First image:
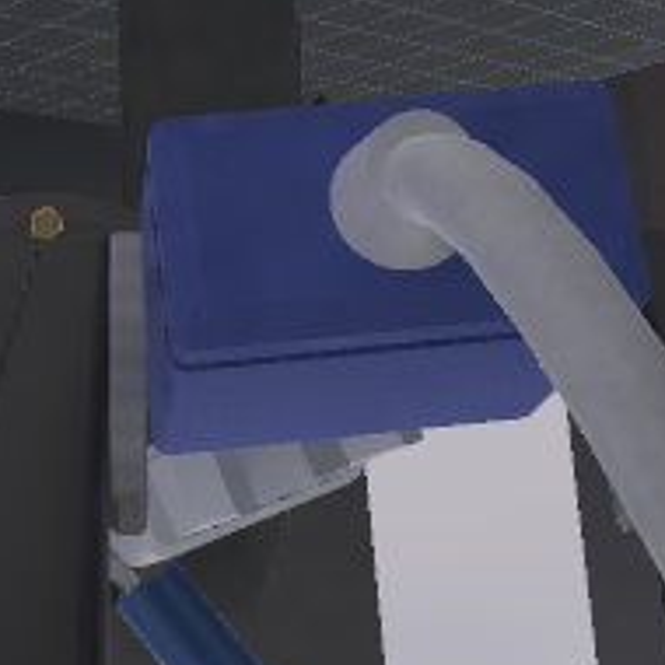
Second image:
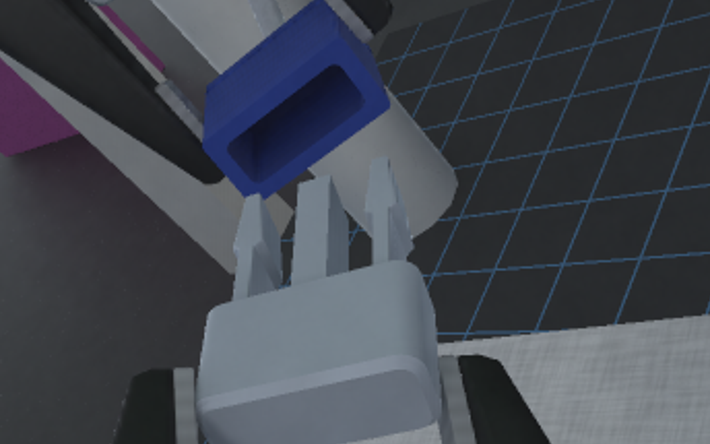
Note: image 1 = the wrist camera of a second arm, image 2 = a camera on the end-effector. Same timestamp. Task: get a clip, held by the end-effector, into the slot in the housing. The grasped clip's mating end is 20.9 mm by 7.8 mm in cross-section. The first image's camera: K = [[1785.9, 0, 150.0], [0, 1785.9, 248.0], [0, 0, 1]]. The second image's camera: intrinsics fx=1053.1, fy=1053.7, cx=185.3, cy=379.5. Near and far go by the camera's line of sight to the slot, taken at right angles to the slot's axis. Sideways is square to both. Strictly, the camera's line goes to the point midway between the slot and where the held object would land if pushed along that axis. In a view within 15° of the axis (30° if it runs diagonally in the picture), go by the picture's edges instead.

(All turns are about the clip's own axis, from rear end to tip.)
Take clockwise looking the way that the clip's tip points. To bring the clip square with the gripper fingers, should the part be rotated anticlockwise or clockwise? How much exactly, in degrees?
Clockwise, 22.4 degrees
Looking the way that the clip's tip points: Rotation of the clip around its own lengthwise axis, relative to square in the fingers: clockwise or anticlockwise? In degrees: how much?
Anticlockwise, 22.4 degrees
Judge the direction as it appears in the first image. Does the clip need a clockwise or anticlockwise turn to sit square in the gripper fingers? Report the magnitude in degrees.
Anticlockwise, 22.4 degrees
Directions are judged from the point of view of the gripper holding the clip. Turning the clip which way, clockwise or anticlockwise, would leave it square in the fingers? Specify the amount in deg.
Clockwise, 22.4 degrees
